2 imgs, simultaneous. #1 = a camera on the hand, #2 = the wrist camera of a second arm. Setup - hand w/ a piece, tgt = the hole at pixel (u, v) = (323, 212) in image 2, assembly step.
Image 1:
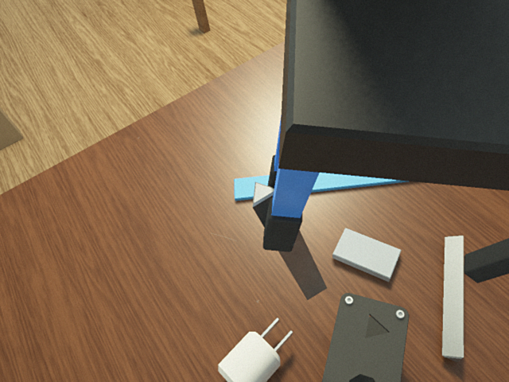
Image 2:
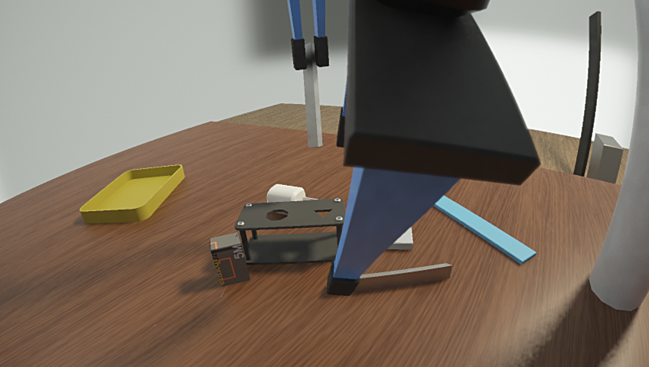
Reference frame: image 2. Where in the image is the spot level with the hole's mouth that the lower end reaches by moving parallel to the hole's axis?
(320, 192)
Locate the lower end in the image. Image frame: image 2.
(316, 147)
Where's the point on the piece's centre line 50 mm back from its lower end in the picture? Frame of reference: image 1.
(290, 244)
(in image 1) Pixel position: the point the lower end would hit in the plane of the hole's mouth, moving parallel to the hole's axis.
(314, 314)
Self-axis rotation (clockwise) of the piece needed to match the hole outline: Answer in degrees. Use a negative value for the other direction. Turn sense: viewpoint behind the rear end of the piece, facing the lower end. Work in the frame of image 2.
15
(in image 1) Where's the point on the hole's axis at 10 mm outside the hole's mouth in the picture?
(376, 322)
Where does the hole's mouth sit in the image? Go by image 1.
(374, 327)
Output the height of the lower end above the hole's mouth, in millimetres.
43.7 mm
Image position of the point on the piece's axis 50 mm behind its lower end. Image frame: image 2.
(312, 90)
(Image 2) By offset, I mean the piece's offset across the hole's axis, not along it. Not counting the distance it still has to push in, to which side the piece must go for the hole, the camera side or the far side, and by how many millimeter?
To the camera side, 37.7 mm.
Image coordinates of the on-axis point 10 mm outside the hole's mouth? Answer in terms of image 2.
(322, 201)
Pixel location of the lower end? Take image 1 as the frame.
(314, 289)
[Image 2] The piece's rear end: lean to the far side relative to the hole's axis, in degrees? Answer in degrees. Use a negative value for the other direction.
13
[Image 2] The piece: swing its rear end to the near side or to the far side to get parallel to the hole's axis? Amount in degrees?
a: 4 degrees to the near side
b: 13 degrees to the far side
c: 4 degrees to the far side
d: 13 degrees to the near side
d
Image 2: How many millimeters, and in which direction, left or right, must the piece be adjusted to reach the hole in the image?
1.3 mm, right
